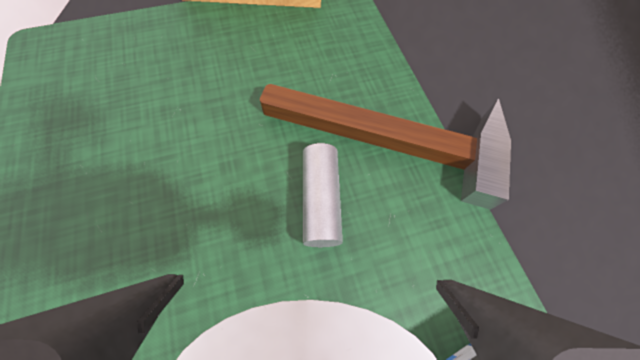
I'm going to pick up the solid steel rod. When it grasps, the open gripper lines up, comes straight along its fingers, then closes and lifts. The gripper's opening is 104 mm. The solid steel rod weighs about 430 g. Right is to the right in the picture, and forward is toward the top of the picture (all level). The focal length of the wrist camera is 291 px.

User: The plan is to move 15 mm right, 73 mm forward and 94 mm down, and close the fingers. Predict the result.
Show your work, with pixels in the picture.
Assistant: Open fingertips: (266, 194) and (394, 197)
Their height above the table: 16 mm
Way in: clear.
The fingers overlap it by 19 mm from their tips.
Width at the pads: 29 mm
Once gripped, the pads press on it about 5° from head-on.
Weight: about 430 g
Center of mass: (321, 194)
The pads can hold that.
Answer: It's held firmly, and lifts cleanly.

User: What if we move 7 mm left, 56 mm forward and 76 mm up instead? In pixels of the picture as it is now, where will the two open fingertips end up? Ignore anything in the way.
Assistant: (76, 11) and (492, 27)

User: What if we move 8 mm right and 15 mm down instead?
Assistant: (214, 282) and (440, 286)
